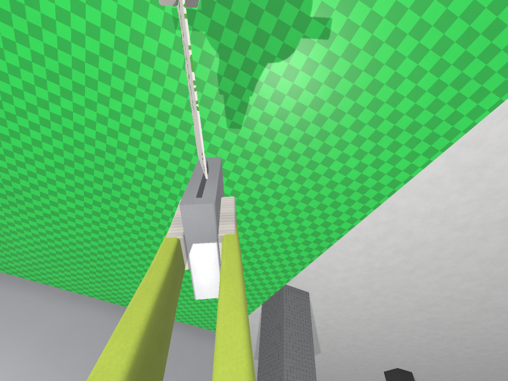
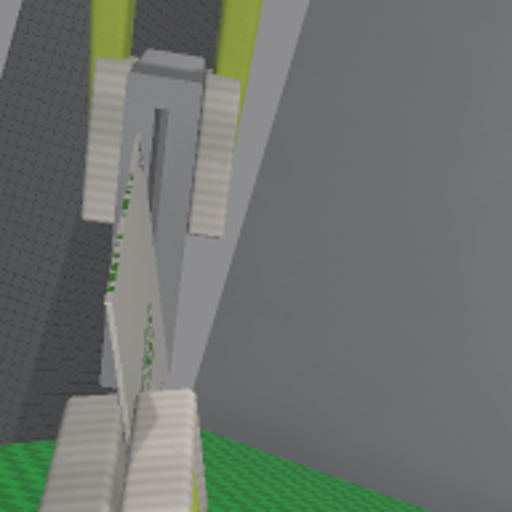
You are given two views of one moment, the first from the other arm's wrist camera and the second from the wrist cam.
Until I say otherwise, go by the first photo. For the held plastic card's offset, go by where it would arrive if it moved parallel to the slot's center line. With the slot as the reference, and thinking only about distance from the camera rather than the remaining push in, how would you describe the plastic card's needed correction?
Closer to the camera
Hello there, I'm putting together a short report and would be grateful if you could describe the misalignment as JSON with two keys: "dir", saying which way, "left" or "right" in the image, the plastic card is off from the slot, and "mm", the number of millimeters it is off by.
{"dir": "left", "mm": 1.2}
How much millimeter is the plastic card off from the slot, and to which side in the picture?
1.2 mm to the left
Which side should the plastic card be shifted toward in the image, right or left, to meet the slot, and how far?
Right, 1.2 mm
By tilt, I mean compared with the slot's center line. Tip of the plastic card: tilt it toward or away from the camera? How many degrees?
Away, 4°
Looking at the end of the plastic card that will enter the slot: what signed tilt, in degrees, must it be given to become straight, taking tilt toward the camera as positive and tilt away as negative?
-4°
